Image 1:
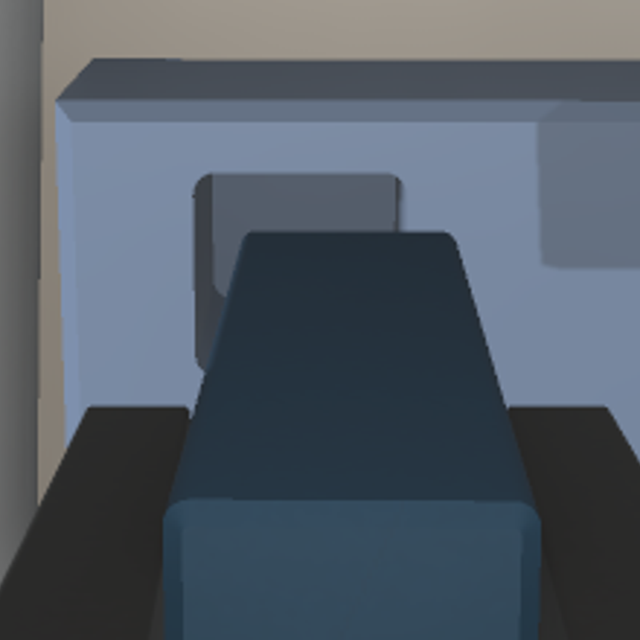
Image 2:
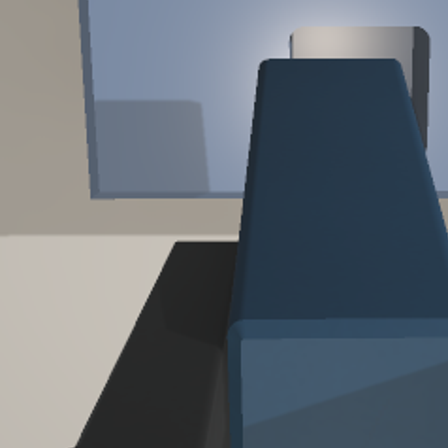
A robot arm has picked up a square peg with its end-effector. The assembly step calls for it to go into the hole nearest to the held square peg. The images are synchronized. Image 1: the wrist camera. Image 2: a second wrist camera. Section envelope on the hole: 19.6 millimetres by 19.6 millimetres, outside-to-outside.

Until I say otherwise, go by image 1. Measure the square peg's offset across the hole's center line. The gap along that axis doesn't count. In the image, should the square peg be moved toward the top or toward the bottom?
Top
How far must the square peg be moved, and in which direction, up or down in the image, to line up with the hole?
0.7 mm up
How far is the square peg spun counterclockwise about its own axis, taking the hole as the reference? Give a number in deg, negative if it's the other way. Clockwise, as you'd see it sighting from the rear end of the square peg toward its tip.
0
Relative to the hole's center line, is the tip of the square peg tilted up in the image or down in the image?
down
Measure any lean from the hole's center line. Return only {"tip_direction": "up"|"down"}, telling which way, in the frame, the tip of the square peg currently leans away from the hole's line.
{"tip_direction": "down"}
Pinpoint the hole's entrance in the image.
[299, 276]
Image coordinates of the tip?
[348, 333]
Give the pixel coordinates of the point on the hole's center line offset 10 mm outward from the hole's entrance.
[297, 305]
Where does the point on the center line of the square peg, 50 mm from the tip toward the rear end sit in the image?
[349, 545]
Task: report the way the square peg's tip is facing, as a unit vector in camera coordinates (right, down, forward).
[0.02, -0.20, 0.98]
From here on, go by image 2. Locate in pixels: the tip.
[329, 124]
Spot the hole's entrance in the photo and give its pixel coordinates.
[359, 94]
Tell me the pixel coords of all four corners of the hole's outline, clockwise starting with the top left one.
[289, 26], [430, 26], [426, 160], [290, 160]
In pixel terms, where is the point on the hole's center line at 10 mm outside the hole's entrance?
[362, 115]
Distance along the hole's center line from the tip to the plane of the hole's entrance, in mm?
16.3 mm
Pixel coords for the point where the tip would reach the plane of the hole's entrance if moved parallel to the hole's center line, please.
[328, 90]
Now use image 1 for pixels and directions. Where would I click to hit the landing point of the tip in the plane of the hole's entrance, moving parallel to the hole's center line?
[346, 283]
